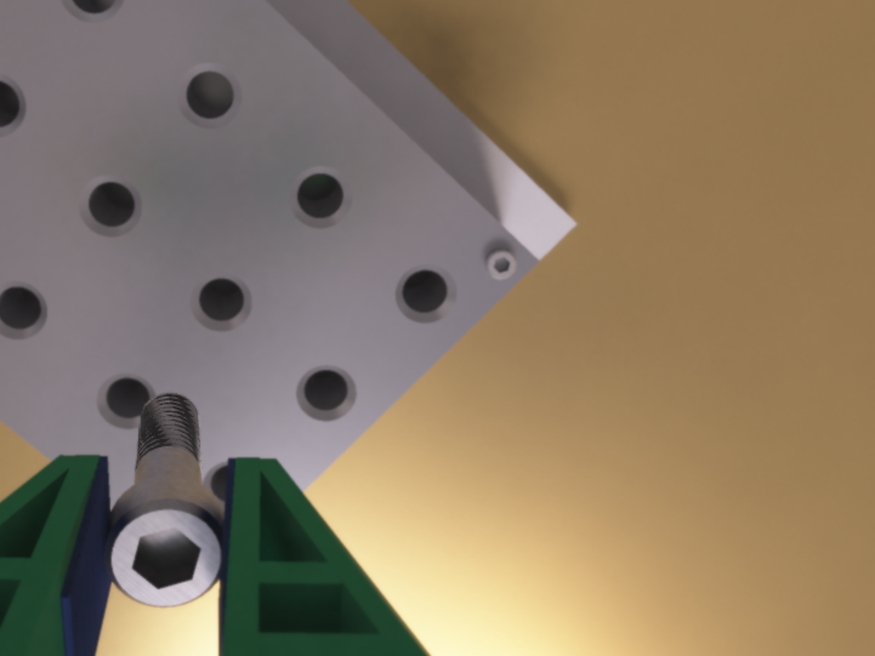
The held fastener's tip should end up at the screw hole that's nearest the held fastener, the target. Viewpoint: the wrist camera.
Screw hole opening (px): (221, 302)
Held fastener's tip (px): (169, 418)
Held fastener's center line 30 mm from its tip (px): (166, 543)
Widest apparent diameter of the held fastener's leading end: 58 px
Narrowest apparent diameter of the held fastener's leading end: 53 px
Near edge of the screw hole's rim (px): (225, 280)
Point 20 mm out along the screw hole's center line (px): (215, 337)
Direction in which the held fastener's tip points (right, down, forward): [-0.10, -0.25, 0.96]
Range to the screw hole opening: 18.4 cm
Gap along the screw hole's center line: 59 mm
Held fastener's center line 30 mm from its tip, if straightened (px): (140, 543)
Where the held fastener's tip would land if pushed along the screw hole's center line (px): (200, 288)
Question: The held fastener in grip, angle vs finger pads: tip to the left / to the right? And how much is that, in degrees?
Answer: Left, 5 degrees
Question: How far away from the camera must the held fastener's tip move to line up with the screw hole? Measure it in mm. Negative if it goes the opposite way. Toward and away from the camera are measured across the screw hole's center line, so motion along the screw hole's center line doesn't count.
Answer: 2
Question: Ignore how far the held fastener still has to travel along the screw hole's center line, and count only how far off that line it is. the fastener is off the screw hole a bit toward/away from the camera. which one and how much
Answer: toward, 2 mm
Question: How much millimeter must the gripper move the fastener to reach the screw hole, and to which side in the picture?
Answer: 4 mm to the right
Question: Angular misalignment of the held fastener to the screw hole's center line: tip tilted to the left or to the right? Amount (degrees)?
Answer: Left, 5 degrees
